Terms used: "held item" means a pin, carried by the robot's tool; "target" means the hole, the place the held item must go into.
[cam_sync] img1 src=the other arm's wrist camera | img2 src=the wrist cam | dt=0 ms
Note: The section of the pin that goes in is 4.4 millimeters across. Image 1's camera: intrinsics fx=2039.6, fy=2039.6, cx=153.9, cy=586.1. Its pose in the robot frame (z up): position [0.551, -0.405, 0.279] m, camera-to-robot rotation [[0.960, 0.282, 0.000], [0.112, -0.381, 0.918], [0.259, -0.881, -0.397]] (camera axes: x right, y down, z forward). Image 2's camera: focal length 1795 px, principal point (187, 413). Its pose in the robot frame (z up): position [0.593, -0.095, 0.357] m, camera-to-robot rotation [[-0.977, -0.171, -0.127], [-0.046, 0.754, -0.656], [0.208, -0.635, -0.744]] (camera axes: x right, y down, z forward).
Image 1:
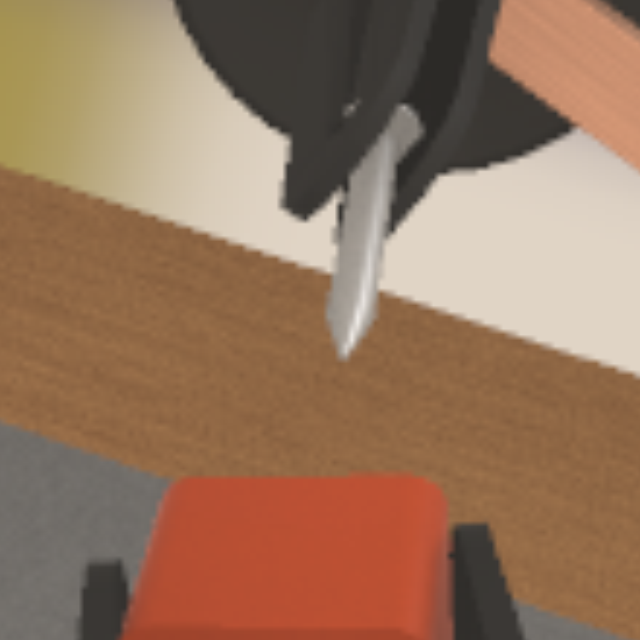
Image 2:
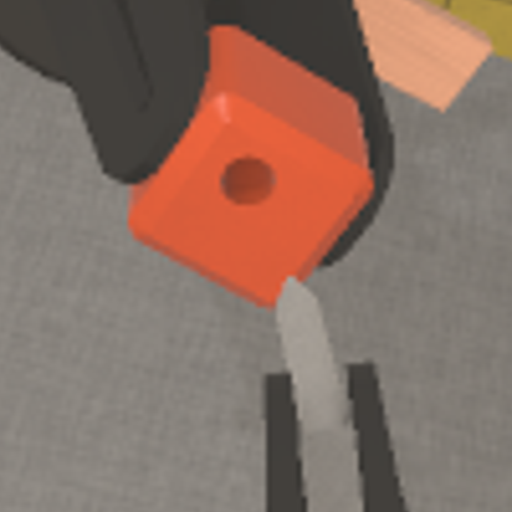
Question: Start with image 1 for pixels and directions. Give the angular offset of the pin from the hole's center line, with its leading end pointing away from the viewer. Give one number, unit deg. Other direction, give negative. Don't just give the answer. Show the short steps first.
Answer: Leading end at (343, 356)
30 mm back along its center line: (371, 184)
If it were straight, that would be at (372, 209)
The difference has a component of 25.5 px toward the viewer
At about 9.19 px/mm, that's 25.5 / 9.19 = 2.8 mm
Its back end leans asin(2.8 / 30) = 5° that way, so its leading end points away from the viewer
Final answer: 5
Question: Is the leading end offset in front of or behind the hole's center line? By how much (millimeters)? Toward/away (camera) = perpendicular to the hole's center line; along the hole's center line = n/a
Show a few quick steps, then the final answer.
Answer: Image 1: leading end at (343, 356), hole at (343, 538)
Image 2: leading end at (290, 279), hole at (248, 181)
Let g be the gap along the axis, d the offset away from image 1's camera, and s the offset to the right in image 1
s ≈ -2.8 mm
In image 1 it looks 16.0 mm out along the axis: 0.57 g - 0.82 d - 0.01 s = 16.0
In image 2 it looks 10.3 mm out along the axis: 0.47 g + 0.8 d - 0.37 s = 10.3
Solving: g = 24.2 mm, d = -2.6 mm
Final answer: In front, 2.6 mm
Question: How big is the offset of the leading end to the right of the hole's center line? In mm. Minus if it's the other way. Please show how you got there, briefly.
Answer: Leading end at (343, 356), hole at (343, 538)
Gap along the axis ≈ 24.2 mm
Pushed straight in, it lands at (313, 506)
Its miss has a component of 35.5 px to the left
Scale that way ≈ 12.55 px/mm
Offset = 35.5 / 12.55 = 2.8 mm
Final answer: -2.8
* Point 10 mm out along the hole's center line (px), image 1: (355, 471)
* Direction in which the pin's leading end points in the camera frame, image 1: [-0.16, 0.66, -0.74]
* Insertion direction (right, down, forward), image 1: [-0.17, 0.58, -0.79]
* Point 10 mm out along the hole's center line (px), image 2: (251, 224)
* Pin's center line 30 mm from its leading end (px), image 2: (325, 428)
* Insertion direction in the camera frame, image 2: [-0.01, -0.58, 0.82]
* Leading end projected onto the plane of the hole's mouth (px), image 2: (279, 170)
